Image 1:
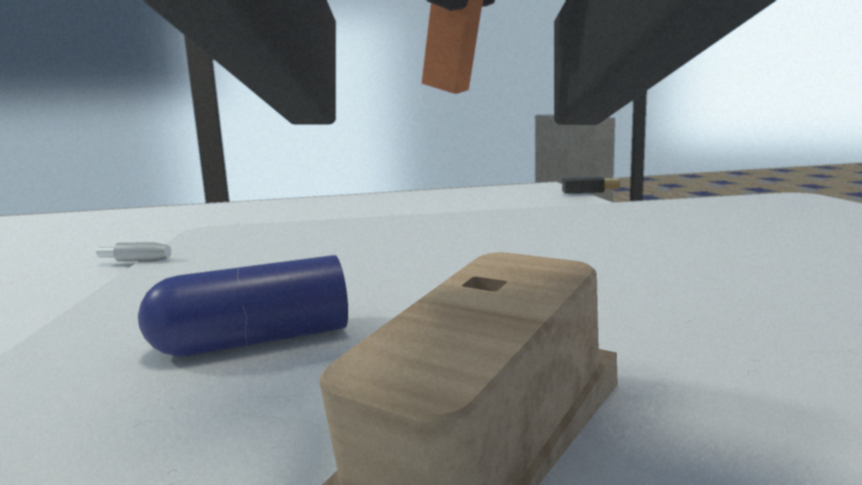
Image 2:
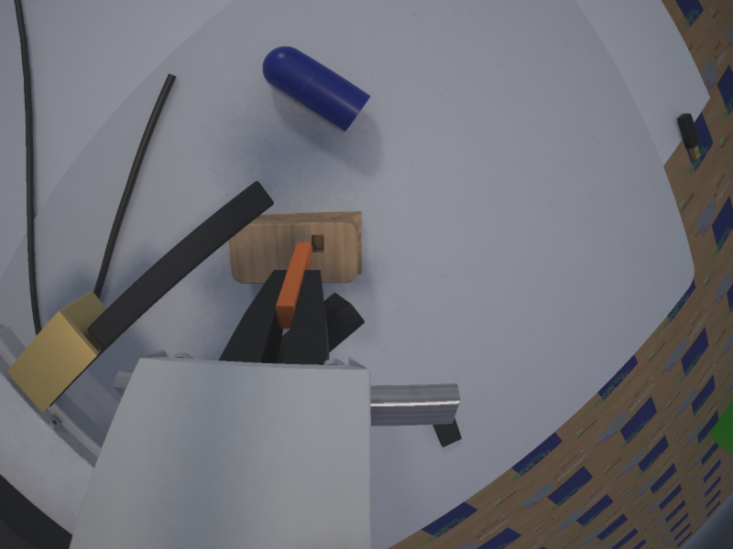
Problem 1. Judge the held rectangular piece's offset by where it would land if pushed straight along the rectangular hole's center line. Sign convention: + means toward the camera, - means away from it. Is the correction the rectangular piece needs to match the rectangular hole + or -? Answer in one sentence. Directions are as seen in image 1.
The correction is +.
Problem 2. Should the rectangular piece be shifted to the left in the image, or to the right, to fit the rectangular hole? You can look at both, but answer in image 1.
It should be shifted to the right.
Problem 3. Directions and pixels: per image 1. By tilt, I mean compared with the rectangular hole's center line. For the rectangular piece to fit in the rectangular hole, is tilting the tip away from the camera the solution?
No
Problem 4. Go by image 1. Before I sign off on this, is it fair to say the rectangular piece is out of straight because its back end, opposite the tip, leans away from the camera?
No
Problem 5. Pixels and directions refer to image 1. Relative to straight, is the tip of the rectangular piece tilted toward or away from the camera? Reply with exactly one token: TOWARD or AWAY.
AWAY
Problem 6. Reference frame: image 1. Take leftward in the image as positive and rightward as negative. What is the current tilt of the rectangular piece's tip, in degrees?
14°
